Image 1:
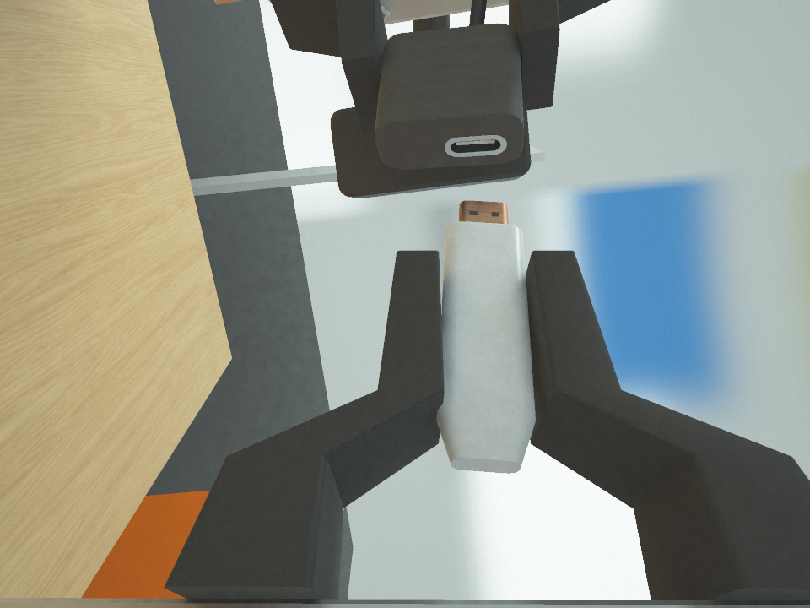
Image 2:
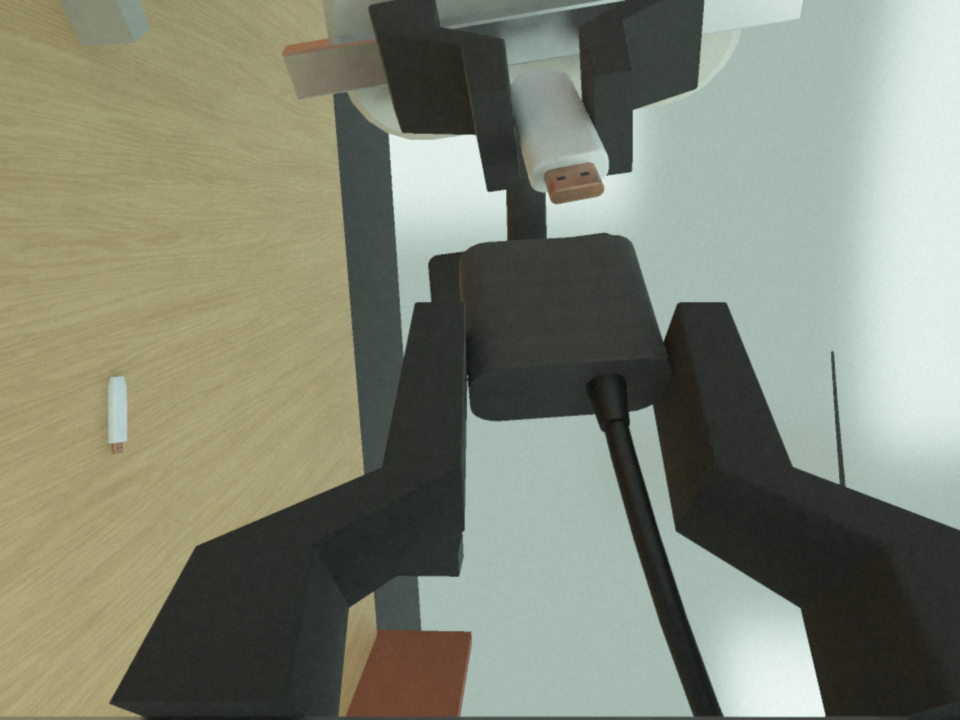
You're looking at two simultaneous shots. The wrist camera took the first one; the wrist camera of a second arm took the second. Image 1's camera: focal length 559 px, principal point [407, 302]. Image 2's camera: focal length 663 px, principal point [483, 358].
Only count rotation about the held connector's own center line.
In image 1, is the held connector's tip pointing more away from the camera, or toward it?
away
